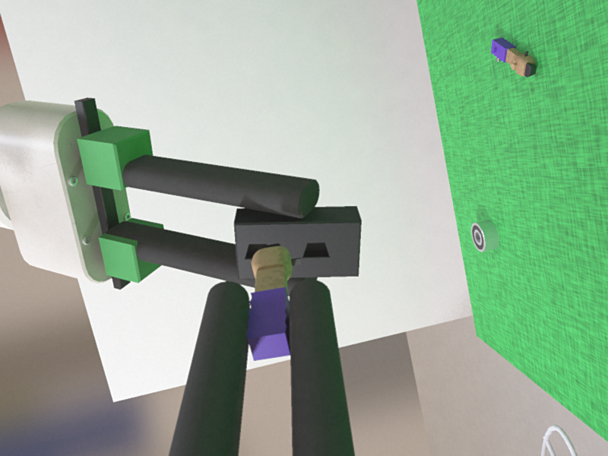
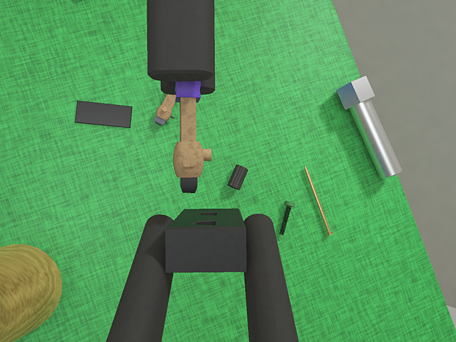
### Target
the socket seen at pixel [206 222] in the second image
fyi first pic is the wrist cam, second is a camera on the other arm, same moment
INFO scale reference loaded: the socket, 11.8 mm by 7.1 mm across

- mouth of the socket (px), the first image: (258, 251)
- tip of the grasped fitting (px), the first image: (272, 249)
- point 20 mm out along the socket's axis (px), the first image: (255, 276)
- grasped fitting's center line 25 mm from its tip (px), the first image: (271, 282)
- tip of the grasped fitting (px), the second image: (188, 192)
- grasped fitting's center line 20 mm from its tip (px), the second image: (187, 142)
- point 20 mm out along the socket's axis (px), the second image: (205, 169)
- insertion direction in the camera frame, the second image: [0.01, 1.00, 0.01]
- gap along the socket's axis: 11.0 mm
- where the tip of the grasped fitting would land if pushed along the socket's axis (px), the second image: (188, 220)
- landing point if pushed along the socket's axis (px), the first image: (273, 236)
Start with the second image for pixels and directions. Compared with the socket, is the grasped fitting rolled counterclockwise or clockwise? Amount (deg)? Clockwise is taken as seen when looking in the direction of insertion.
9° counterclockwise
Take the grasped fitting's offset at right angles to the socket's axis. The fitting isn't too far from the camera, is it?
Yes, it is.
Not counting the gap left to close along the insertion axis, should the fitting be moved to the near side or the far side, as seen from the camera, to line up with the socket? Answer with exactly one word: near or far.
near
